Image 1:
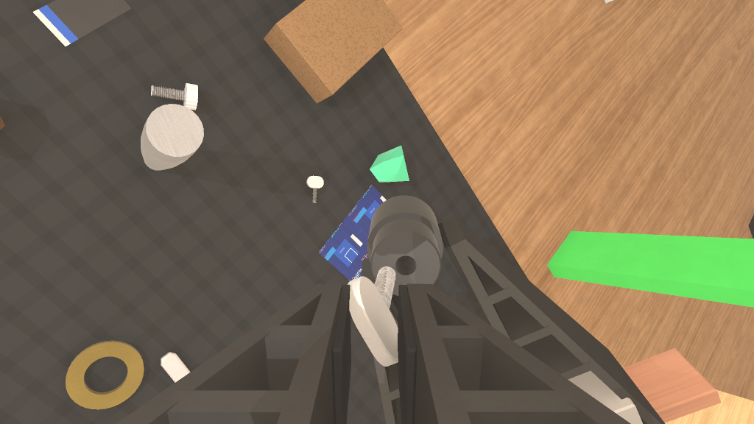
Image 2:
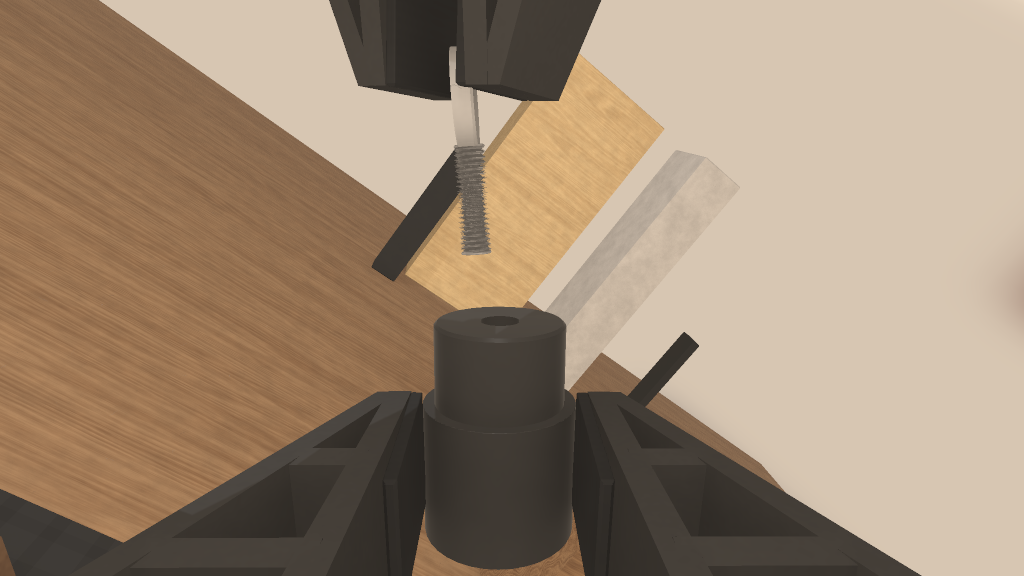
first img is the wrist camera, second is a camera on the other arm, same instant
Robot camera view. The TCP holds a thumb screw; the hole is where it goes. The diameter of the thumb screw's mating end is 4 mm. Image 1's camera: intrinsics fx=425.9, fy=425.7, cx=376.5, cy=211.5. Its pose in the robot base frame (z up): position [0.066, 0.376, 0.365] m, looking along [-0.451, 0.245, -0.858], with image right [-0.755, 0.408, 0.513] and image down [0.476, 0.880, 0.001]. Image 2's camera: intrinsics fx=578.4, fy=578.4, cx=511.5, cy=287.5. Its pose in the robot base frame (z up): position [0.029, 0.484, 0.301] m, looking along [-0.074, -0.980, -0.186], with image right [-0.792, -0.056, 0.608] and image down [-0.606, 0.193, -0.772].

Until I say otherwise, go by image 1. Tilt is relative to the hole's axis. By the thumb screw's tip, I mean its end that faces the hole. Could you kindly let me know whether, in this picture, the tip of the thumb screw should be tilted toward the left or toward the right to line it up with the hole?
The tip should be tilted toward the left.

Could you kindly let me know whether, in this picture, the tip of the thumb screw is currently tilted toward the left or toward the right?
The tip is tilted toward the right.

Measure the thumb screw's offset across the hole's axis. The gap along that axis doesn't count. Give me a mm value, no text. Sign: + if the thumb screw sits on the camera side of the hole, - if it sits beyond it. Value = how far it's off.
1

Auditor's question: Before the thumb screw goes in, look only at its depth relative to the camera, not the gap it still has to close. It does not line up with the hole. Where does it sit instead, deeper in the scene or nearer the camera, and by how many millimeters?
Nearer the camera, 1 mm

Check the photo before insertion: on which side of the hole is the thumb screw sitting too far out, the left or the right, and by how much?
The left, 4 mm

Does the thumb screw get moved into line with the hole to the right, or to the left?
right

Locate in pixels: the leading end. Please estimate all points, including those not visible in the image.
[387, 274]

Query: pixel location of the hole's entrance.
[405, 265]

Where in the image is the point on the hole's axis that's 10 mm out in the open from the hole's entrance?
[406, 285]

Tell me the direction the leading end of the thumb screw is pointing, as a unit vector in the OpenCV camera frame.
[0.12, -0.28, 0.95]

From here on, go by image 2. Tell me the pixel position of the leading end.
[476, 253]

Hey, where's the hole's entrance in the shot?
[500, 320]

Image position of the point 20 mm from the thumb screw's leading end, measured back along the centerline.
[465, 90]

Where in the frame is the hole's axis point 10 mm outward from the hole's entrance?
[500, 240]

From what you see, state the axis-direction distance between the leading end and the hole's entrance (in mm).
8 mm

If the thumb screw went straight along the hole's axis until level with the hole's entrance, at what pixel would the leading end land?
[476, 314]

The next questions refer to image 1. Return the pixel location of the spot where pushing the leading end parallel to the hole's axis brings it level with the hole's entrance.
[387, 259]

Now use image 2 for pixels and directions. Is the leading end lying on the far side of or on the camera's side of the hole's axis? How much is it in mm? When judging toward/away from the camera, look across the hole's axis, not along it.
Far side, 3 mm

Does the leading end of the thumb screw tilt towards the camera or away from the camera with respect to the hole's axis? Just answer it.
Towards

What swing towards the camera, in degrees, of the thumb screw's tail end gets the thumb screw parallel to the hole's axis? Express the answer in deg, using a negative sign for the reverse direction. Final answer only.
+3
